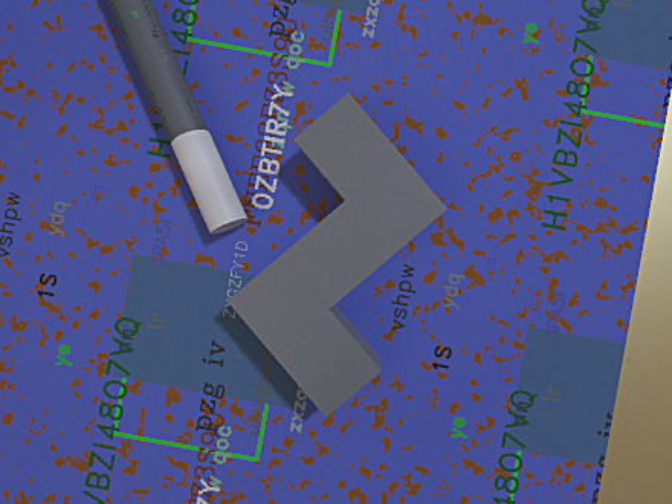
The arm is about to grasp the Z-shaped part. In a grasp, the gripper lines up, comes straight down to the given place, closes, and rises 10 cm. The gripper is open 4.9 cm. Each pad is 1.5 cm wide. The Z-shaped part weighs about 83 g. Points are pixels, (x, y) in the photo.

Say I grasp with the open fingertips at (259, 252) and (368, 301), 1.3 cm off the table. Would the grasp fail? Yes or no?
No
